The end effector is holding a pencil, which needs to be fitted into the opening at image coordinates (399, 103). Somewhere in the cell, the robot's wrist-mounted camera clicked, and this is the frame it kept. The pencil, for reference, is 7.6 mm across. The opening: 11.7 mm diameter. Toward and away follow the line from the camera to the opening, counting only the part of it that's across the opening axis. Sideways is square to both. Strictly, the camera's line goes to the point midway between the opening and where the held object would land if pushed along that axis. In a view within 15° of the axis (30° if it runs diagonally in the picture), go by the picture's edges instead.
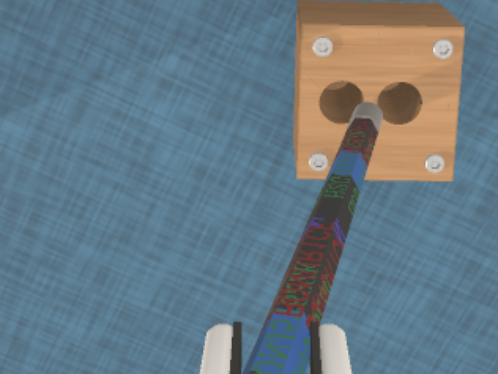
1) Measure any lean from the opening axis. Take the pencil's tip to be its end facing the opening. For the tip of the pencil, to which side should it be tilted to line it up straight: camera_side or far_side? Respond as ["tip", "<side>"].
["tip", "camera_side"]

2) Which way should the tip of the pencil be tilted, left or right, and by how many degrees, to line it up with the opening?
Left, 11 degrees

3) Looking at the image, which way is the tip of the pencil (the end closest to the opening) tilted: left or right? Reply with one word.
right

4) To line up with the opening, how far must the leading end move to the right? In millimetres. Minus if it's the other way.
9

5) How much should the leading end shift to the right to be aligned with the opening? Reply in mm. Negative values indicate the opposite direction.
9

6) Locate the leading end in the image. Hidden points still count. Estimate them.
[368, 115]

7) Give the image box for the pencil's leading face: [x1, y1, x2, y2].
[357, 104, 379, 125]

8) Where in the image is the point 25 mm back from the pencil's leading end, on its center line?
[356, 146]

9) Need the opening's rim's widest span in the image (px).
45 px

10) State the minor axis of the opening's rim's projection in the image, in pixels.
42 px

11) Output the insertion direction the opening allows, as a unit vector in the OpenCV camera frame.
[-0.01, -0.25, 0.97]

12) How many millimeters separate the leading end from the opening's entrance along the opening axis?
3 mm

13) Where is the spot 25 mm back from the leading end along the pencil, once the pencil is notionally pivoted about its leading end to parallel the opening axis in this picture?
[381, 150]

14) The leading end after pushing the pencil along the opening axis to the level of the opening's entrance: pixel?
[367, 112]
